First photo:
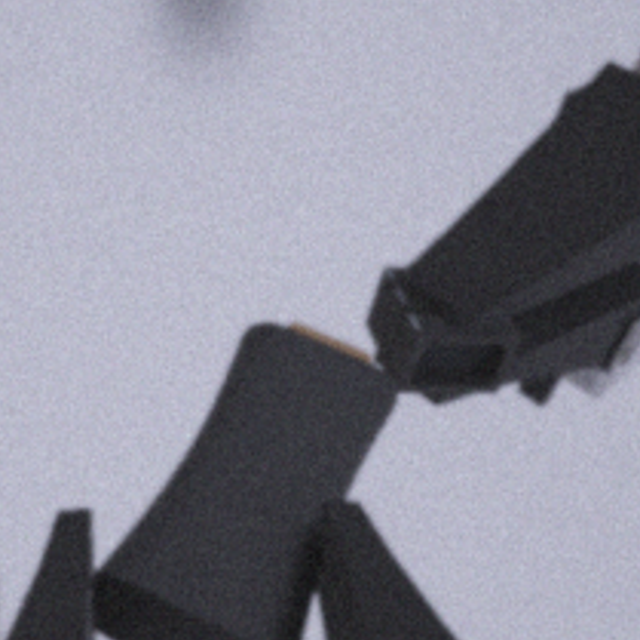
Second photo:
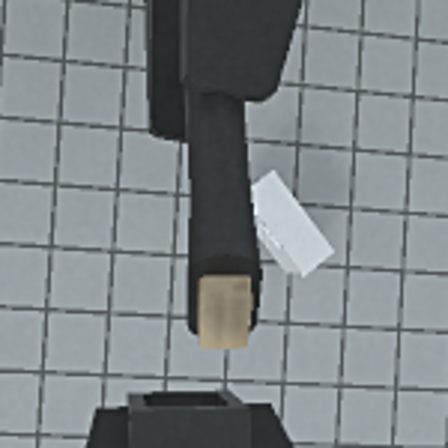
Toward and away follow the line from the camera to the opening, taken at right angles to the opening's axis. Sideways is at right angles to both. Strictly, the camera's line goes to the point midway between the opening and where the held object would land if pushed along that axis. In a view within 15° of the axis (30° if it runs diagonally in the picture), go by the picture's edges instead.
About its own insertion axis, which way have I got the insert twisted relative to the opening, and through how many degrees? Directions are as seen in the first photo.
Clockwise, through 4 degrees.
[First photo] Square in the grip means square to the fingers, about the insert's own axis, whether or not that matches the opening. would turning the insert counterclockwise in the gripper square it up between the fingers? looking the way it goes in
yes
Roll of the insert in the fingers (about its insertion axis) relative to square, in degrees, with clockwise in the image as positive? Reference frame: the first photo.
13°
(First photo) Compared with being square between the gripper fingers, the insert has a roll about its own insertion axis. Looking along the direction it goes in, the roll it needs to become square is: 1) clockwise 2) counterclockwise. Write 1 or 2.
2
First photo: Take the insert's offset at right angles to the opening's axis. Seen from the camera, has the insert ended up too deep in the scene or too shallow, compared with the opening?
Too shallow
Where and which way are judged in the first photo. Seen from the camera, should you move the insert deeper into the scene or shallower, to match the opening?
Deeper
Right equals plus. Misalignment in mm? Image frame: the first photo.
-21.9 mm
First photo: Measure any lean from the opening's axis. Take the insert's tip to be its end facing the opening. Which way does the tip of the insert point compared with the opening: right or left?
Right
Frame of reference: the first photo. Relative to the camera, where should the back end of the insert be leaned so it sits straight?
Away from the camera
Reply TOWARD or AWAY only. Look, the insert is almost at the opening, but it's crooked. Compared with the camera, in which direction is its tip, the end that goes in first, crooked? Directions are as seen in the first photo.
AWAY
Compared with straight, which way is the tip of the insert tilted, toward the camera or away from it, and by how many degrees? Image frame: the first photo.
Away from the camera, 20°
